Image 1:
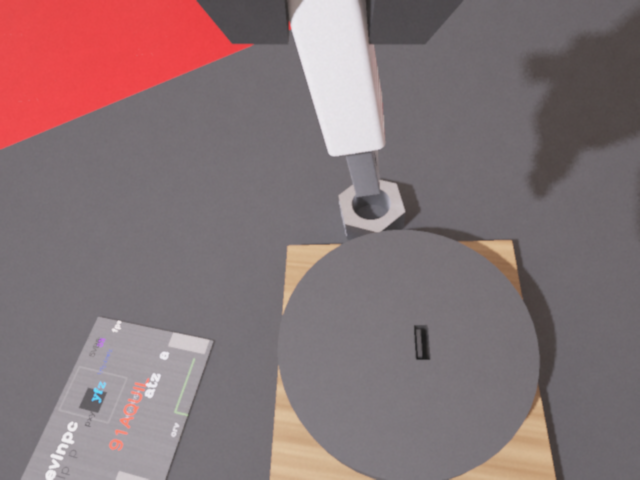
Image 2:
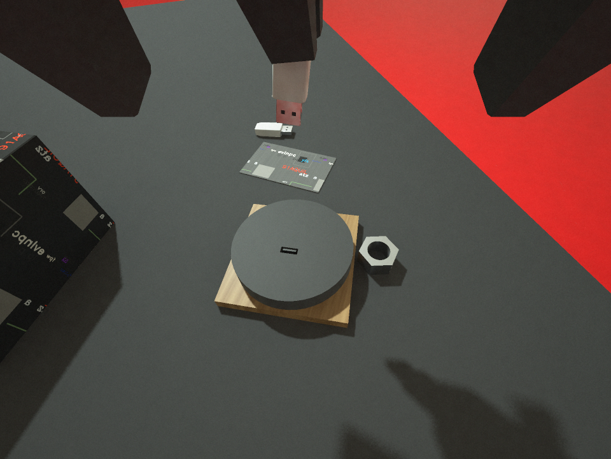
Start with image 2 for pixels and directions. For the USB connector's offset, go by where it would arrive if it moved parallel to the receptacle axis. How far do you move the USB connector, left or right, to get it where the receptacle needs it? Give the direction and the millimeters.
9.1 mm left
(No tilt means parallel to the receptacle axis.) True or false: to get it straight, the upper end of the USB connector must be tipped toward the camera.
True
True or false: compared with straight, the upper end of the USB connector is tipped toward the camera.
False
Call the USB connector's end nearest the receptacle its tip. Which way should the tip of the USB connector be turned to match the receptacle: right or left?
Right
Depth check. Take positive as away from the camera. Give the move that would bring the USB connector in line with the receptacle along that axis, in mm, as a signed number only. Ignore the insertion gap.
-14.1
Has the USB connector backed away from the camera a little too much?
Yes
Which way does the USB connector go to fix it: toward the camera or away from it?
Toward the camera, 14.1 mm.
